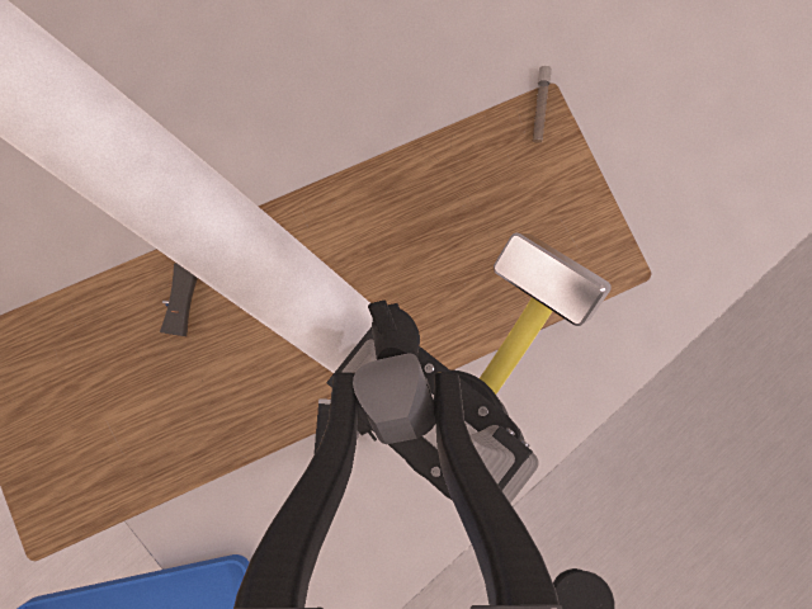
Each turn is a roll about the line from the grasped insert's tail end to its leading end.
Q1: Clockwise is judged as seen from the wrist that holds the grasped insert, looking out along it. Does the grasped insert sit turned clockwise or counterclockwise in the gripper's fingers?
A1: Counterclockwise
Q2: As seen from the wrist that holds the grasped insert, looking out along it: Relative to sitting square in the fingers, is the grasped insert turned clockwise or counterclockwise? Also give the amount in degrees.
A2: 16° counterclockwise
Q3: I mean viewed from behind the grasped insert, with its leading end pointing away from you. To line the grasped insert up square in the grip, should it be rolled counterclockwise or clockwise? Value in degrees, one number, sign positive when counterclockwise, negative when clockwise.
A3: -16
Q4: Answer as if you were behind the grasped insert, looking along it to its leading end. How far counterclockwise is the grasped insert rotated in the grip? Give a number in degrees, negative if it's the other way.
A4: 16
